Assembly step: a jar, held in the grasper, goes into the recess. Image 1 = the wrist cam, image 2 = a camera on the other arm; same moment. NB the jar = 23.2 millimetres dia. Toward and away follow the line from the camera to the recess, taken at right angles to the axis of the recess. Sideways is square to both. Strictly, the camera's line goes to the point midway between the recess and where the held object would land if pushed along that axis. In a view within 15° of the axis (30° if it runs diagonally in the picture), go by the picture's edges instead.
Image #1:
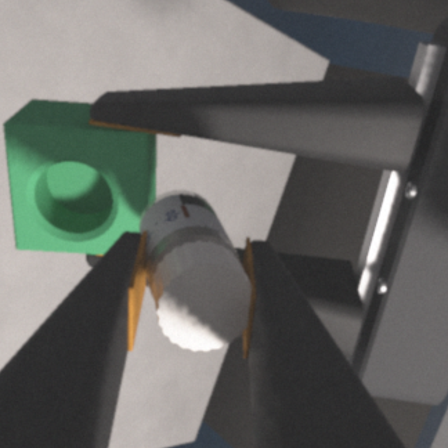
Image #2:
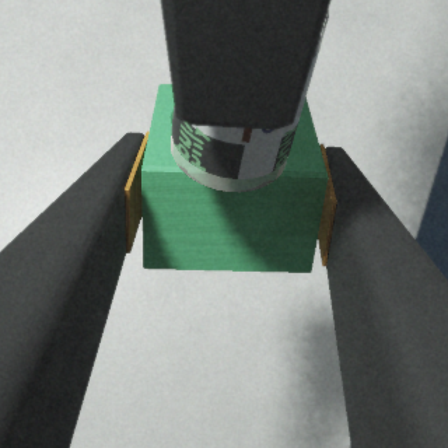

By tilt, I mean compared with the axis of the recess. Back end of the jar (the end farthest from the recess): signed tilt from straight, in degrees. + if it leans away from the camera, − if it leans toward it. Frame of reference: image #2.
-11°
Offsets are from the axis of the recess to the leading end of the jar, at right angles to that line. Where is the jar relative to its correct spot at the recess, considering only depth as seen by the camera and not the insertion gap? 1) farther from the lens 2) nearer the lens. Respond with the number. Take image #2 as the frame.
2
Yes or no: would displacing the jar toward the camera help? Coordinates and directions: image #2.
No
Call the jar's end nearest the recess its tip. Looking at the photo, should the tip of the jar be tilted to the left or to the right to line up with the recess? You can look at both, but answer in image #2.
To the right.
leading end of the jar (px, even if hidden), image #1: x=177, y=224
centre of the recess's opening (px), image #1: x=72, y=201
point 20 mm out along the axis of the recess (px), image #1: x=56, y=230
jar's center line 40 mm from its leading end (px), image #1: x=200, y=288
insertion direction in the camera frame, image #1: [-0.01, -0.45, 0.89]
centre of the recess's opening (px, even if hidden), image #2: x=226, y=119
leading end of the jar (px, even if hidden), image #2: x=228, y=155
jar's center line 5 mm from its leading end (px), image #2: x=231, y=136
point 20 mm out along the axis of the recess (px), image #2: x=230, y=47
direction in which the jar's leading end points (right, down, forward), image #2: [-0.17, 0.74, 0.65]
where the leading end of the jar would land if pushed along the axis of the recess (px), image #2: x=225, y=198
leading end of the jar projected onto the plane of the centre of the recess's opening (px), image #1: x=179, y=209
